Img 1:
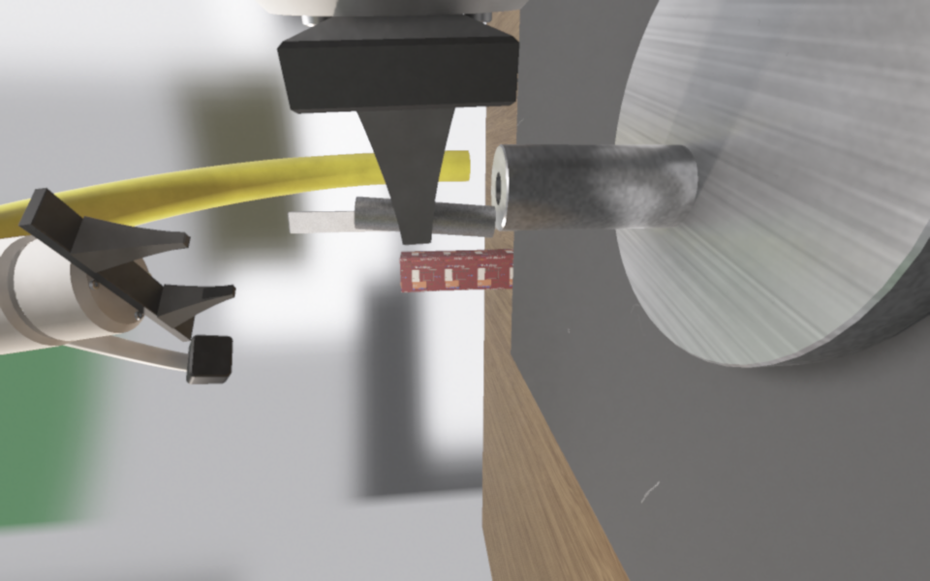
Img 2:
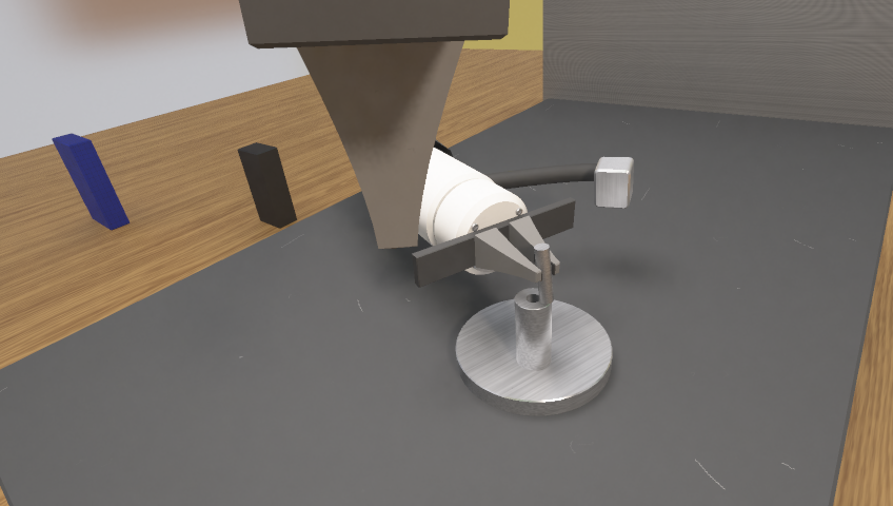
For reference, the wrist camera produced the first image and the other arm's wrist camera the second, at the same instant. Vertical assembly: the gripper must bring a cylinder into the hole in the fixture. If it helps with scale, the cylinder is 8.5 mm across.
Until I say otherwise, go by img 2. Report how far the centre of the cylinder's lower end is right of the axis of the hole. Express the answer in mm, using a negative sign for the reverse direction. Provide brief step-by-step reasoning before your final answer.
Tip at [546, 299], hole at [533, 298]
Gap along the axis ≈ 1.5 mm
Pushed straight in, it lands at [546, 301]
Its miss has a component of 13.5 px right
Scale that way ≈ 1.7 px/mm
Offset = 13.5 / 1.7 = 7.9 mm
Answer: 7.9
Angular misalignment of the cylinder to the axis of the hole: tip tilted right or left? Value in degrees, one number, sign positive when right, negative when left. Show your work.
Tip at [546, 299]
30 mm back along its center line: [542, 255]
If it were straight, that would be at [546, 256]
The difference has a component of 4.2 px left
At about 1.81 px/mm, that's 4.2 / 1.81 = 2.3 mm
Its tail end leans asin(2.3 / 30) = 4° that way, so its tip points right
Answer: 4
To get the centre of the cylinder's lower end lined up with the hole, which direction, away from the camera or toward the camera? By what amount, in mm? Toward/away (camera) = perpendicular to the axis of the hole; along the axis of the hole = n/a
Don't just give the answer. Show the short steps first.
Img 2: tip at [546, 299], hole at [533, 298]
Img 1: tip at [492, 222], hole at [498, 188]
Let g be the gap along the axis, d the offset away from img 2's camera, and s the offset to the right in img 2
s ≈ 8.0 mm
In img 2 it looks -0.9 mm out along the axis: 0.81 g + 0.59 d - 0.01 s = -0.9
In img 1 it looks 1.3 mm out along the axis: 0.98 g - 0.16 d - 0.09 s = 1.3
Solving: g = 1.5 mm, d = -3.4 mm
Answer: Away, 3.4 mm
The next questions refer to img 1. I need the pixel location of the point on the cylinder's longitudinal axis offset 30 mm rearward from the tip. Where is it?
[379, 214]
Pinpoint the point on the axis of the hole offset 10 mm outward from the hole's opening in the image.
[460, 189]
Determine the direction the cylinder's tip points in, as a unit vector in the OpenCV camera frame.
[0.99, 0.05, 0.11]
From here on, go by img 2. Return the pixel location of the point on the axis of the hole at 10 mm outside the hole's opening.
[532, 284]
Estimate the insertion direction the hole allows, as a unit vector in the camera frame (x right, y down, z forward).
[0.10, 0.86, 0.51]
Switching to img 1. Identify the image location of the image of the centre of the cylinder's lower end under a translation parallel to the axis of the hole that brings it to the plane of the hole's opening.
[498, 221]
